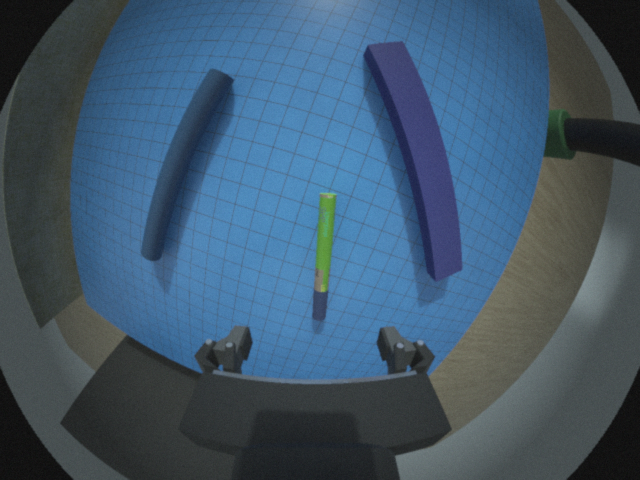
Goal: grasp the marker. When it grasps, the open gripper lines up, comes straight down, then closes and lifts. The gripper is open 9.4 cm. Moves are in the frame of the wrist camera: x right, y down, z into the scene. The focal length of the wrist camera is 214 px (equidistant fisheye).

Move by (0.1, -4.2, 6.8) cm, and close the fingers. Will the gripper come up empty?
Yes

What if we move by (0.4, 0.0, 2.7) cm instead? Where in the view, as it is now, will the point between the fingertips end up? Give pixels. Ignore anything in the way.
(320, 323)

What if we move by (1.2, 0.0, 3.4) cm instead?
(329, 320)
